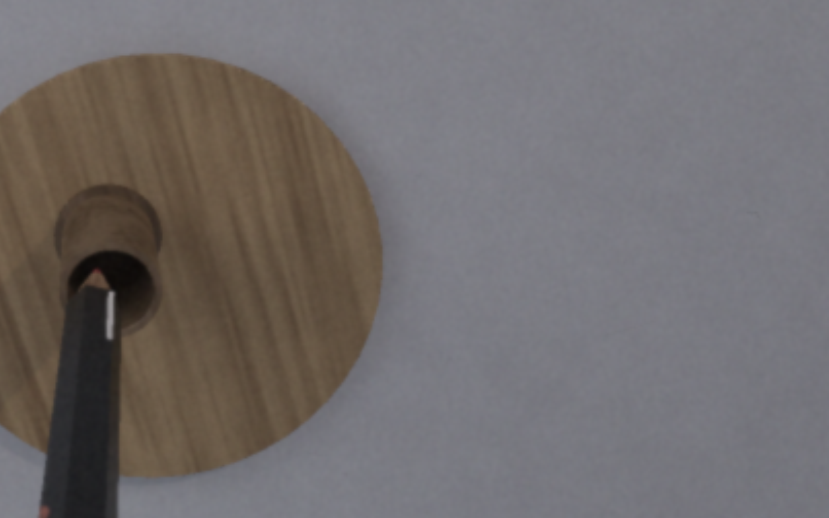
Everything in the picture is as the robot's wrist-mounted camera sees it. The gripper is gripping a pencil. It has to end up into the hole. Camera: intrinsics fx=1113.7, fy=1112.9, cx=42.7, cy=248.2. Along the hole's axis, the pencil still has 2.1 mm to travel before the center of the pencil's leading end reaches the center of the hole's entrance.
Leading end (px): [96, 271]
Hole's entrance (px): [110, 291]
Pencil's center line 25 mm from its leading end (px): [93, 322]
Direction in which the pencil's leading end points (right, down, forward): [0.07, -0.36, 0.93]
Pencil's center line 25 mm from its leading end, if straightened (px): [98, 321]
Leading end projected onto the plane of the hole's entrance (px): [96, 267]
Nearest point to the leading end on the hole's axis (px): [110, 295]
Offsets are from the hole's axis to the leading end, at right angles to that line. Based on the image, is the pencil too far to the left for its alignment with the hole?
Yes
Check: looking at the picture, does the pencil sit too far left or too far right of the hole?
Too far left
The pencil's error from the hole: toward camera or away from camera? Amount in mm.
Toward camera, 6 mm.
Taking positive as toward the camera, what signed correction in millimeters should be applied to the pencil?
-6 mm
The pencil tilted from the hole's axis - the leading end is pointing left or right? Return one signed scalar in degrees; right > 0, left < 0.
2
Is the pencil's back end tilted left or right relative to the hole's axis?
Left
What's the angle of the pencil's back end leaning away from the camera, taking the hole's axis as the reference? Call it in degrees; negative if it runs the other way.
0
